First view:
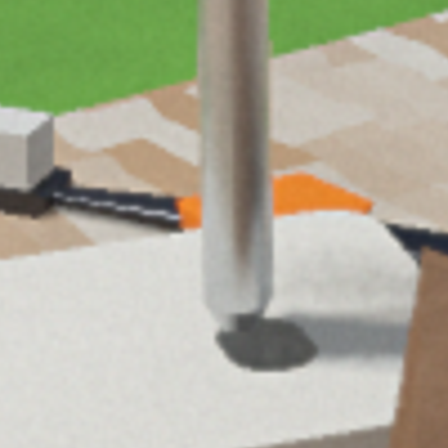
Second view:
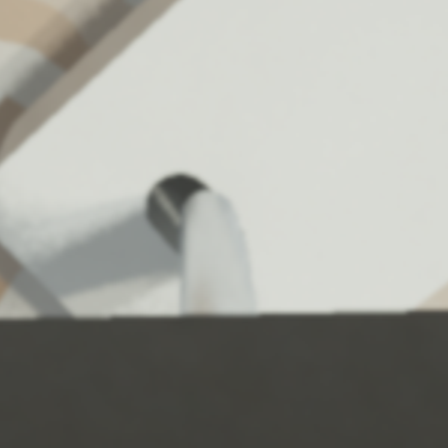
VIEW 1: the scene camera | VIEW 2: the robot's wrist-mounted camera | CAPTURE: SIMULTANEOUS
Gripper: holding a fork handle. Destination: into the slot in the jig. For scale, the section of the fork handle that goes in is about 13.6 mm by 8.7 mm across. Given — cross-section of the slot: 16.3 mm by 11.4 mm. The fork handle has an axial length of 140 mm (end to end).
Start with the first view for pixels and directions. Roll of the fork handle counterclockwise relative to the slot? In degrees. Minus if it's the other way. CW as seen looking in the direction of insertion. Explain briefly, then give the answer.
Across its leading end, its midline runs from x=218, y=317 to x=259, y=317
Matched to the slot, that would run from x=219, y=321 to x=258, y=314
So it's rolled about 20° clockwise
=> -20

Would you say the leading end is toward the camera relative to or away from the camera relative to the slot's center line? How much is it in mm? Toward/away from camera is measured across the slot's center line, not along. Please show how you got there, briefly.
The first view: leading end at x=238, y=317, slot at x=266, y=344
The second view: leading end at x=213, y=224, slot at x=190, y=217
Let g be the gap along the axis, d the offset away from the first view's camera, and s the offset to the right in the first view
s ≈ -3.3 mm
In the first view it looks 3.4 mm out along the axis: 0.9 g + 0.43 d = 3.4
In the second view it looks 1.3 mm out along the axis: 0.31 g + 0.89 d + 0.34 s = 1.3
Solving: g = 3.0 mm, d = 1.7 mm
=> away, 1.7 mm
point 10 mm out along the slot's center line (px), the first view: x=264, y=270
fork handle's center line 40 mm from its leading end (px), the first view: x=233, y=22
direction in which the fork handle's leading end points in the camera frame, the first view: [0.00, 0.95, 0.31]
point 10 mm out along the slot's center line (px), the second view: x=191, y=237
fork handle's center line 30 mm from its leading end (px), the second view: x=218, y=288
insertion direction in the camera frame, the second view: [0.00, -0.42, 0.91]
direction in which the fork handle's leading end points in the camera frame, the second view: [0.02, -0.39, 0.92]
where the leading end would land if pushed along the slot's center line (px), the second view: x=213, y=218
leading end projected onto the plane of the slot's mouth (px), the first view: x=239, y=339

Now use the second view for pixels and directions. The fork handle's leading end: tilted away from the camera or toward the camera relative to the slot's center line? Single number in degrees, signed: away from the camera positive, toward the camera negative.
1
